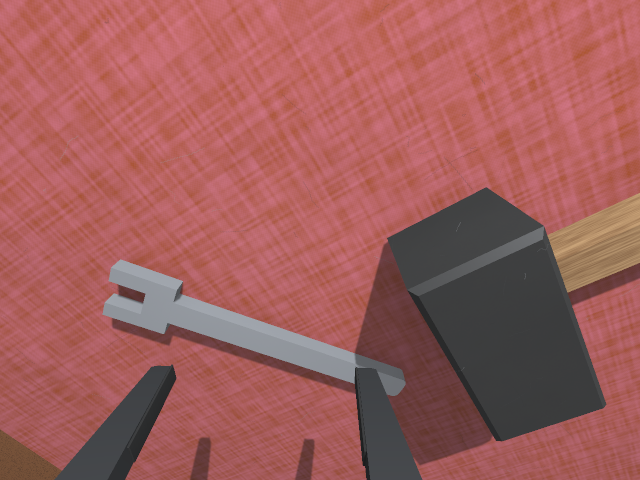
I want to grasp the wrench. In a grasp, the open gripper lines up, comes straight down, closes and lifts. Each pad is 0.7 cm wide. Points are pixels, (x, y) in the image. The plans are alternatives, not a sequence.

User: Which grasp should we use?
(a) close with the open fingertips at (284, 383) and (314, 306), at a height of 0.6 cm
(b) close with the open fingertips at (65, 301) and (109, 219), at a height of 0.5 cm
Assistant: (a)

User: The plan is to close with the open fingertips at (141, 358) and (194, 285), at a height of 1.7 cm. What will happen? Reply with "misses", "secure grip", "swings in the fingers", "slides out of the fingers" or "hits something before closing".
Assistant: misses

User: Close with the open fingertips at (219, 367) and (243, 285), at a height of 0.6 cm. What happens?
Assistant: It's held firmly, and lifts cleanly.

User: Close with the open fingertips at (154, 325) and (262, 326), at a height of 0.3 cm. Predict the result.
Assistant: A finger hits the wrench on the way in.

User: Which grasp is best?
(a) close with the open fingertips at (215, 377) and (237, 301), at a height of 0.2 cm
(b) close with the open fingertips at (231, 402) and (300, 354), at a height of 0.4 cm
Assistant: (a)

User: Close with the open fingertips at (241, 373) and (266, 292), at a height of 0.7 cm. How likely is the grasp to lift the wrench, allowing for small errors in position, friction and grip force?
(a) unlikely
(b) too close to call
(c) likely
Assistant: c
